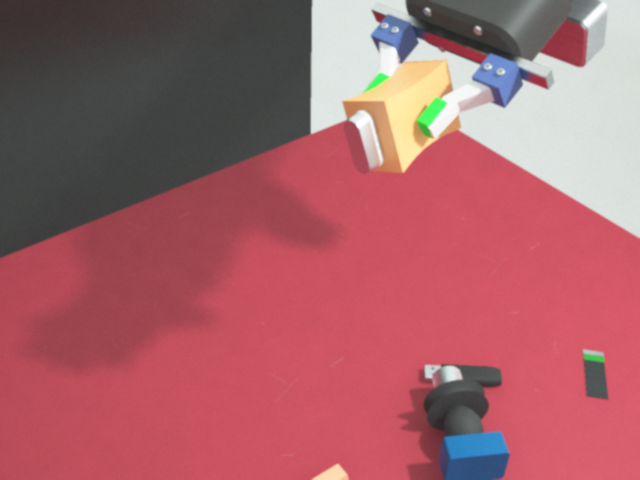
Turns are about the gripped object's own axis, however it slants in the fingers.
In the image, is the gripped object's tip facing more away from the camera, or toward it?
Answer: Toward
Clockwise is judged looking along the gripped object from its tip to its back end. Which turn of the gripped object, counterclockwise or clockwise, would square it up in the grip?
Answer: Clockwise
